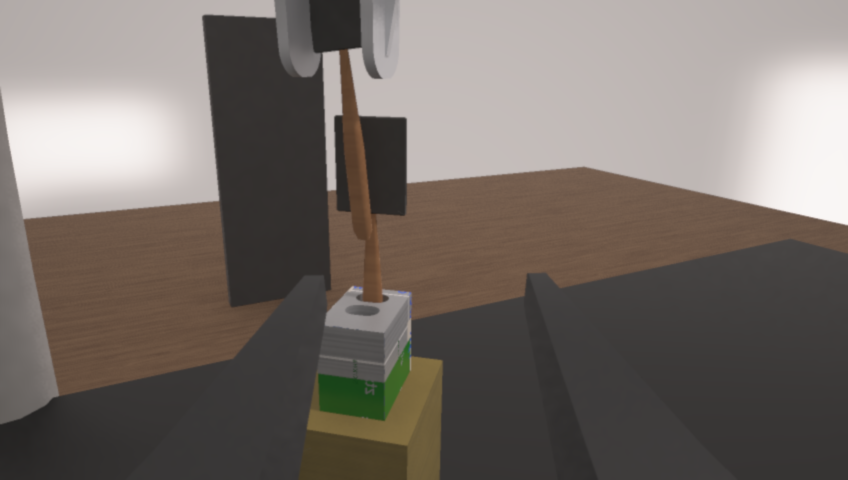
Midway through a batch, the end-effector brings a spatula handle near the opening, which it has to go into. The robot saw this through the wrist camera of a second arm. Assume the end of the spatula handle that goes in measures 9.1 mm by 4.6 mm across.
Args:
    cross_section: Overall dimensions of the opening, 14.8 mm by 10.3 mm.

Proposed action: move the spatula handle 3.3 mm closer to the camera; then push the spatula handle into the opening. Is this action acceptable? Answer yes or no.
No. Swing the spatula handle's back end 5° right, pivoting on its leading end. Roll it 24° counterclockwise, as seen from its back end. Then make that move, and guide it straight in.
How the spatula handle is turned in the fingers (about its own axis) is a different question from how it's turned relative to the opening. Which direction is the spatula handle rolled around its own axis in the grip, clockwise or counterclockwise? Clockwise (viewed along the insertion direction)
Clockwise
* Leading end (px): x=363, y=239
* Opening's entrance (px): x=362, y=310
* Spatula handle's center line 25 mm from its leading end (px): x=357, y=178
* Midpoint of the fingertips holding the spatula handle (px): x=340, y=77
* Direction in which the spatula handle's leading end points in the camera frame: [0.07, 0.96, 0.28]
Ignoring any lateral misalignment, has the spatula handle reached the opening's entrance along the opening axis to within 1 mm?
No
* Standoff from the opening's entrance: 30.1 mm
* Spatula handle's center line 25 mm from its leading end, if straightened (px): x=362, y=178
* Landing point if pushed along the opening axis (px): x=364, y=307
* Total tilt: 5°
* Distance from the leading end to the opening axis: 3.4 mm
